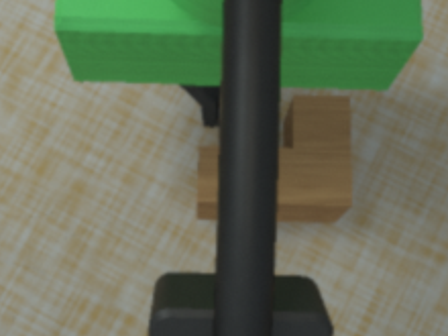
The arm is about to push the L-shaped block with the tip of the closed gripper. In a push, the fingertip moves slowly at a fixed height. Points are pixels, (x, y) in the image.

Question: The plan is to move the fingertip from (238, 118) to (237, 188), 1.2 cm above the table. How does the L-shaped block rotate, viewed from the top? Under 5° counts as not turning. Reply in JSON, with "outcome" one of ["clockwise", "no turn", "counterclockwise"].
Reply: {"outcome": "counterclockwise"}

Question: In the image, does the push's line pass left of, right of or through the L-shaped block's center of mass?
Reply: Left of it

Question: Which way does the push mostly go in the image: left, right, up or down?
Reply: down
